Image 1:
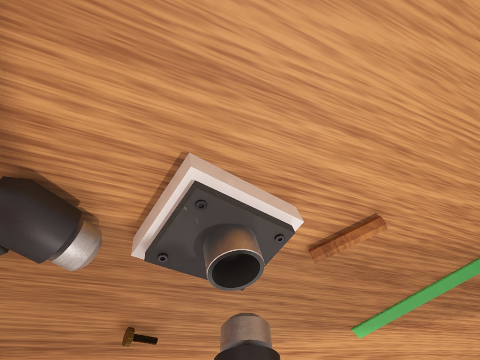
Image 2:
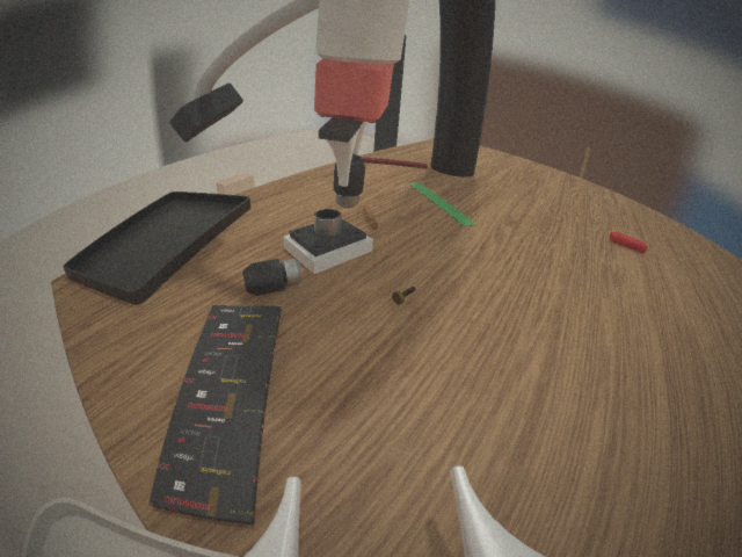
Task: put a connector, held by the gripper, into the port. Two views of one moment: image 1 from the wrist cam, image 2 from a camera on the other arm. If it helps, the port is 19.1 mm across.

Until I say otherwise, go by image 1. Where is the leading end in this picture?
[244, 321]
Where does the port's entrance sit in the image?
[236, 271]
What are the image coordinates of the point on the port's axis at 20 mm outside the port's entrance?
[247, 317]
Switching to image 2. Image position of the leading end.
[347, 203]
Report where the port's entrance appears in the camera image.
[327, 214]
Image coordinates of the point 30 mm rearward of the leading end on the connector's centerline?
[349, 170]
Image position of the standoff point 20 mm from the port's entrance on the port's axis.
[327, 191]
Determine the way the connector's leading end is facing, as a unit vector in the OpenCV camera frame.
[-0.11, 0.70, 0.71]
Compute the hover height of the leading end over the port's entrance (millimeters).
11.1 mm
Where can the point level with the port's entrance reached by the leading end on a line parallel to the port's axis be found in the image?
[346, 216]
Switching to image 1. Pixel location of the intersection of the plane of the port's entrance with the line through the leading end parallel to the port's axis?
[239, 297]
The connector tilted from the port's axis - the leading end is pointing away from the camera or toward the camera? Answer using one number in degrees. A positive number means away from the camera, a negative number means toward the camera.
-4
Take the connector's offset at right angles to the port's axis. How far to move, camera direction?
16.2 mm toward the camera.
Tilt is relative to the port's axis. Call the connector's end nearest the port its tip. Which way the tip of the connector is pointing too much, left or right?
It points too much to the right.
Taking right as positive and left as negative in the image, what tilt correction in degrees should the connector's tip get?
-9°
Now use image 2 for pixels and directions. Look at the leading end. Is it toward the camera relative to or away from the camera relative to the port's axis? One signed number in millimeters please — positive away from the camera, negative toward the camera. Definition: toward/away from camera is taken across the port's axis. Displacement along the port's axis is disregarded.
-4.0
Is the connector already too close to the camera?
Yes
